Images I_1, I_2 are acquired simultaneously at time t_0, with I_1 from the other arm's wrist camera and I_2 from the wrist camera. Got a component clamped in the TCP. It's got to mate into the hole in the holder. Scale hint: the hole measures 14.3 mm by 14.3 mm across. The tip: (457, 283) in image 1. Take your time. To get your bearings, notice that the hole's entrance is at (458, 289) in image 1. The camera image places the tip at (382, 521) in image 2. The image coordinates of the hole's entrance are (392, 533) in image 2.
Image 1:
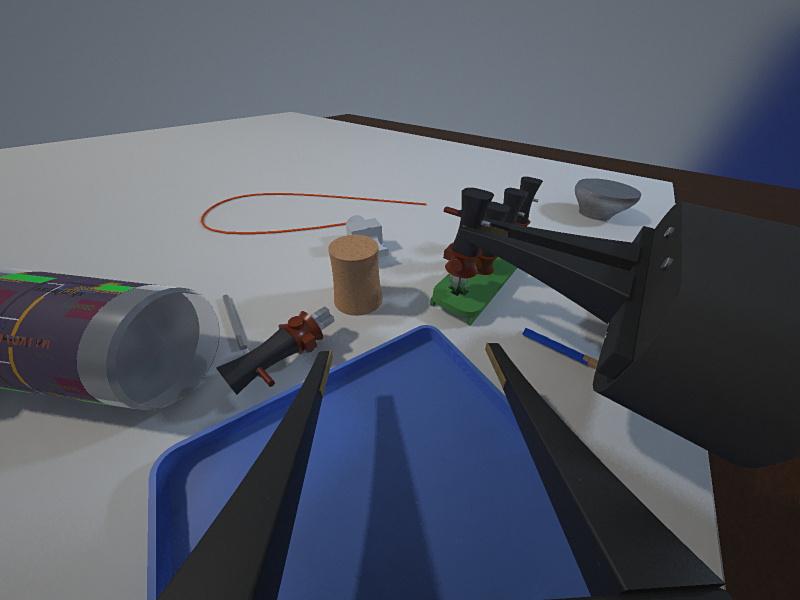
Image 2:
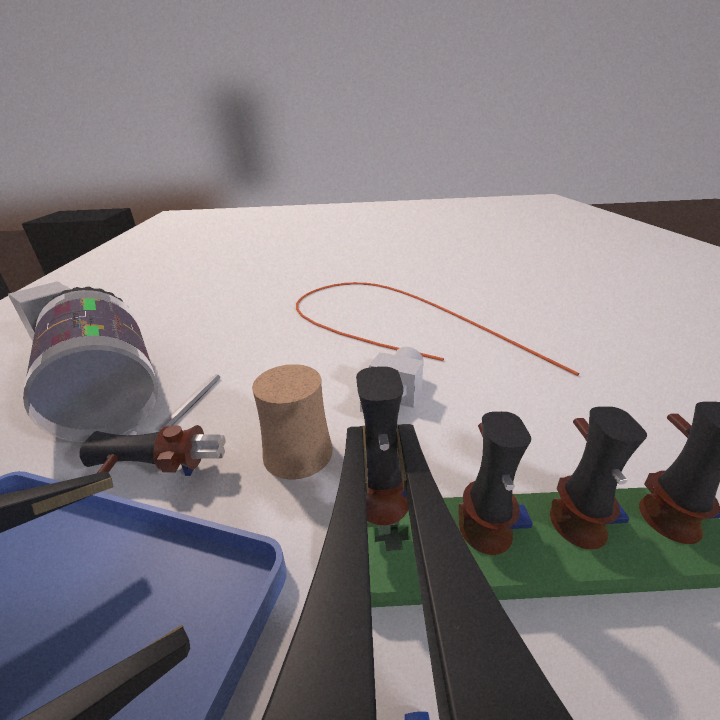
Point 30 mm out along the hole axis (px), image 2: (392, 482)
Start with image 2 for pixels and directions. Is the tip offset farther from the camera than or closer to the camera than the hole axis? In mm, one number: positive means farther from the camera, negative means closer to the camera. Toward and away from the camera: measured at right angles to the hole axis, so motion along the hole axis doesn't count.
0
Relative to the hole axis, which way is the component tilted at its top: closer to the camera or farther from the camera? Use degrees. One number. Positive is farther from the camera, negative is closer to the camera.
0
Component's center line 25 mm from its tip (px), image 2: (381, 477)
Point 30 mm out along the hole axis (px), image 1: (465, 256)
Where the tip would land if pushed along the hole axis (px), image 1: (456, 291)
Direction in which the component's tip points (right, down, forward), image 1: [-0.03, 0.74, 0.68]
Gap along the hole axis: 8 mm
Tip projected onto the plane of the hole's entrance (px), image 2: (382, 533)
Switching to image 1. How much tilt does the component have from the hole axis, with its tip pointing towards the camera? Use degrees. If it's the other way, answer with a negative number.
-1
